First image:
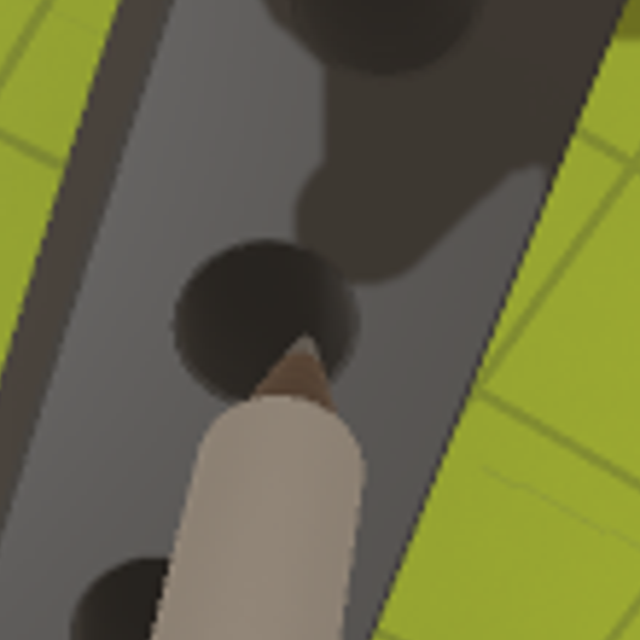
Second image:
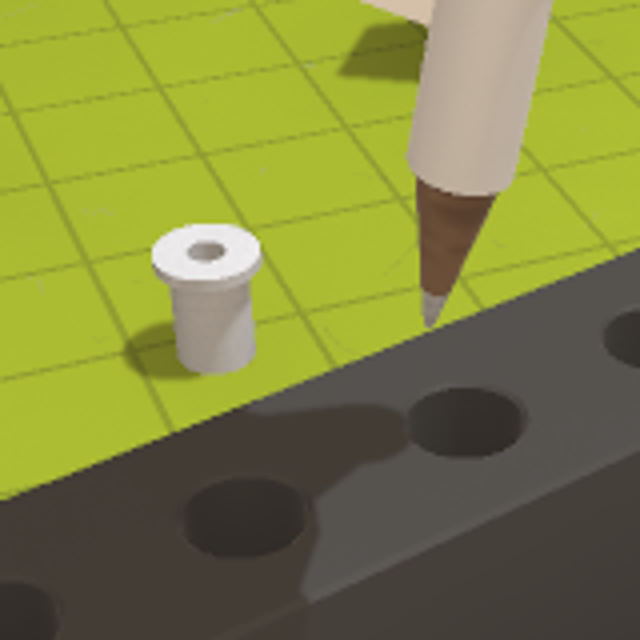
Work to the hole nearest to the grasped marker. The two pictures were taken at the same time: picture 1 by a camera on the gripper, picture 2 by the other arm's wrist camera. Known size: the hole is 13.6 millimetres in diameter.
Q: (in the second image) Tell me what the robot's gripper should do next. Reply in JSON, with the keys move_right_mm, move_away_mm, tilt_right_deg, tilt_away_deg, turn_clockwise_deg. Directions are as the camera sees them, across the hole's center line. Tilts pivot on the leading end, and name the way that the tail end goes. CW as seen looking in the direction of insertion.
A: {"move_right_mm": 3.9, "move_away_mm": 1.8, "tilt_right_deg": -10, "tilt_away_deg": 2, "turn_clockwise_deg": 0}

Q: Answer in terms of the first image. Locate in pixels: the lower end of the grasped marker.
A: (306, 342)

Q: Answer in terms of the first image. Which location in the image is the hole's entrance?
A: (266, 325)

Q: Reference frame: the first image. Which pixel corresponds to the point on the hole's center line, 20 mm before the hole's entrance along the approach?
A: (284, 418)

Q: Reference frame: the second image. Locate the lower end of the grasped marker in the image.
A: (428, 324)

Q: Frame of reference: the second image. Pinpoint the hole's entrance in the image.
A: (464, 418)

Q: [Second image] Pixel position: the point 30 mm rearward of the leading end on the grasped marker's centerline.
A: (477, 82)

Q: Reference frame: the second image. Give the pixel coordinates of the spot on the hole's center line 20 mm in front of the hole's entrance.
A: (463, 270)

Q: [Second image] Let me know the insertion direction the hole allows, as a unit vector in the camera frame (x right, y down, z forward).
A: [-0.05, 0.77, 0.63]

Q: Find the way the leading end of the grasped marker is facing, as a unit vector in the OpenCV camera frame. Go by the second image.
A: [-0.22, 0.74, 0.63]

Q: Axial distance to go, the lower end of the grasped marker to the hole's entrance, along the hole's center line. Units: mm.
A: 14.2 mm

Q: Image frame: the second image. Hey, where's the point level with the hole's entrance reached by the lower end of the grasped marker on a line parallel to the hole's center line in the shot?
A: (430, 428)

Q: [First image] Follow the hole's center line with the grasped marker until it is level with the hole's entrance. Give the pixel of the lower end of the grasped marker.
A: (292, 280)

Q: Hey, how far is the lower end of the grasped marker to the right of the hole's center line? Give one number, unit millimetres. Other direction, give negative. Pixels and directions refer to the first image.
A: 2.7
